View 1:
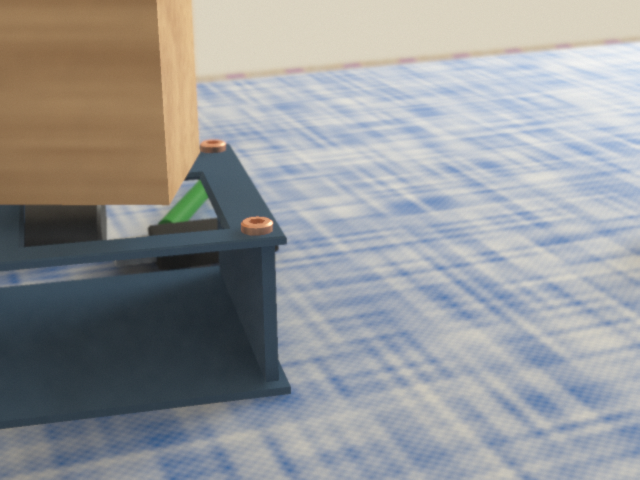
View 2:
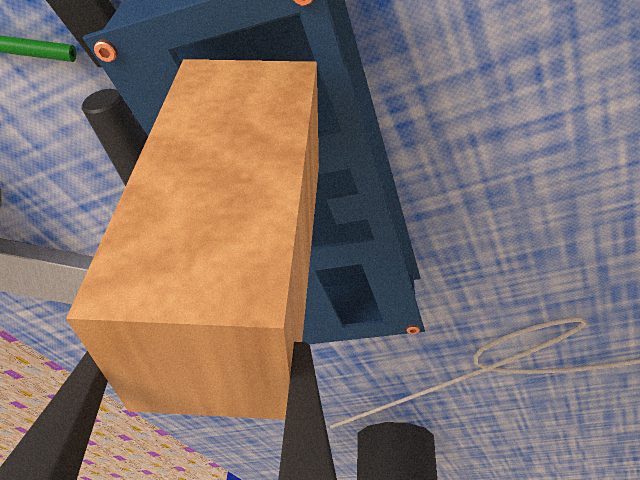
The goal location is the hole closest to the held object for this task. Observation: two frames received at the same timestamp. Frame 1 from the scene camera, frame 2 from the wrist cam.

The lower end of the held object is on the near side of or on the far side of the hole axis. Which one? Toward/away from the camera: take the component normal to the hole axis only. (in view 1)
Far side
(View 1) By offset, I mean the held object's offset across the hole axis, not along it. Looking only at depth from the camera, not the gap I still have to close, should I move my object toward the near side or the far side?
Toward the near side.
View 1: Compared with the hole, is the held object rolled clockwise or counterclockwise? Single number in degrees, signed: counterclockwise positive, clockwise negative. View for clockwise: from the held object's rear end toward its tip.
-17
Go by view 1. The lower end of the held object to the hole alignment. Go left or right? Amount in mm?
4.5 mm right
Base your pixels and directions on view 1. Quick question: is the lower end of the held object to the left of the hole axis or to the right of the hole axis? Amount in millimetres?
4.5 mm left
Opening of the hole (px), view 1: [119, 205]
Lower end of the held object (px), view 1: [96, 176]
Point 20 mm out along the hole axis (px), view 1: [112, 122]
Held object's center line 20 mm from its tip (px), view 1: [89, 91]
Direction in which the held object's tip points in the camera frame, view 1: [0.01, 0.94, 0.34]
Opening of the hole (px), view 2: [259, 93]
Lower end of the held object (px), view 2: [256, 117]
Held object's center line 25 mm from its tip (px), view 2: [245, 165]
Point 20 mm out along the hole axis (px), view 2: [250, 128]
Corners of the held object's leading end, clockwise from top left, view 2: [183, 59], [316, 61], [318, 166], [206, 163]
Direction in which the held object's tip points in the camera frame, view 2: [0.06, -0.74, 0.67]
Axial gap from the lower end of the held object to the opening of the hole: 7.0 mm
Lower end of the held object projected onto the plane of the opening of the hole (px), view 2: [259, 105]
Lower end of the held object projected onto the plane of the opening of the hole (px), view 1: [99, 205]
